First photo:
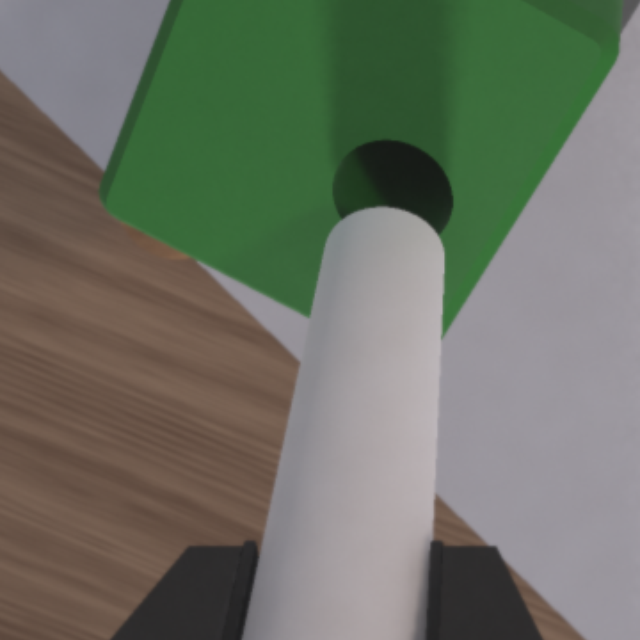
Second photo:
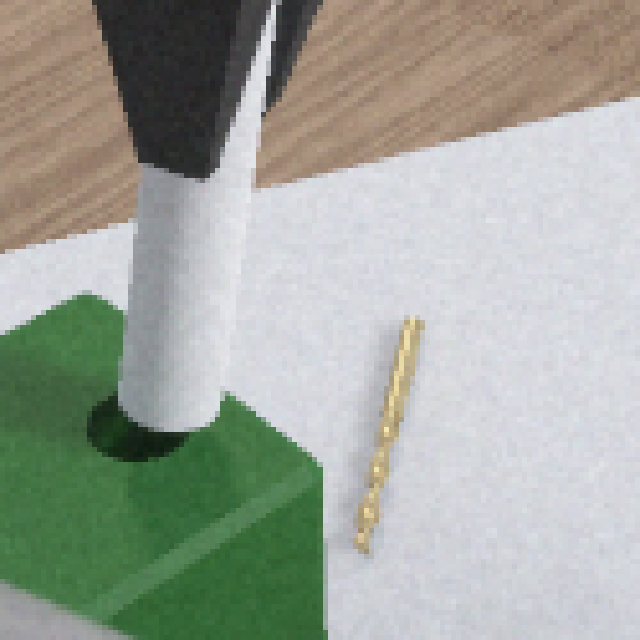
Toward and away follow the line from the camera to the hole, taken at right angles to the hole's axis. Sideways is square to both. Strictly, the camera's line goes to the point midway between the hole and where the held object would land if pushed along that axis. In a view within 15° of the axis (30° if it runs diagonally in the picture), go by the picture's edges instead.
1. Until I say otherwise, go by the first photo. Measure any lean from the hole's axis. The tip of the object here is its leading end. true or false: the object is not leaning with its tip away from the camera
true
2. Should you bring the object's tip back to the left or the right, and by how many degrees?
The right, 10°
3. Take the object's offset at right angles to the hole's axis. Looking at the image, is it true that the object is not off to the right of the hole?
No
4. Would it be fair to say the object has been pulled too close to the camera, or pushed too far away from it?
pushed
